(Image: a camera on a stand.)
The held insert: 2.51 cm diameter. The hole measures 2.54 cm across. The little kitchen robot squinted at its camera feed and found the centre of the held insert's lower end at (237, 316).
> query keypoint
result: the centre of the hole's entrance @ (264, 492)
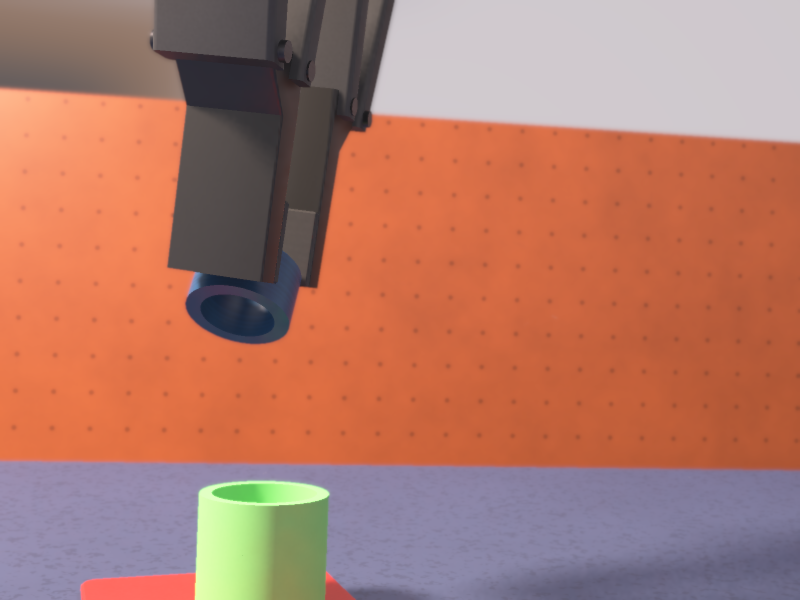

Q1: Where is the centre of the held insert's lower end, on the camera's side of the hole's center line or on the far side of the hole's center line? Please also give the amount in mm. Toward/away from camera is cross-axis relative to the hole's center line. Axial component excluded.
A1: Camera's side, 6.0 mm
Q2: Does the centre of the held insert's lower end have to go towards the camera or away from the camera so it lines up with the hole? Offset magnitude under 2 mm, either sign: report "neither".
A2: Away
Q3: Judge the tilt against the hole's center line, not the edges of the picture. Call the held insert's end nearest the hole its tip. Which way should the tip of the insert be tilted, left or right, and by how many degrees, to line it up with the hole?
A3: Right, 11.3 degrees
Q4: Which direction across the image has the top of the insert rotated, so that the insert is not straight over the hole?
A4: Right
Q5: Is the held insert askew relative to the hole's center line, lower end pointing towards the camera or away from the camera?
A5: Towards
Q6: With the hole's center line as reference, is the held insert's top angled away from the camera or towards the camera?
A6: Away
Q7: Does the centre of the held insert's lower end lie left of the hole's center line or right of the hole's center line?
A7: Left
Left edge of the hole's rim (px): (211, 492)
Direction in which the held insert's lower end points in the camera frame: [-0.14, 0.82, -0.55]
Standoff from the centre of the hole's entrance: 42.7 mm
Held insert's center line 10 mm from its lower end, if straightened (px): (239, 273)
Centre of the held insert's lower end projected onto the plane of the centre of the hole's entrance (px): (230, 497)
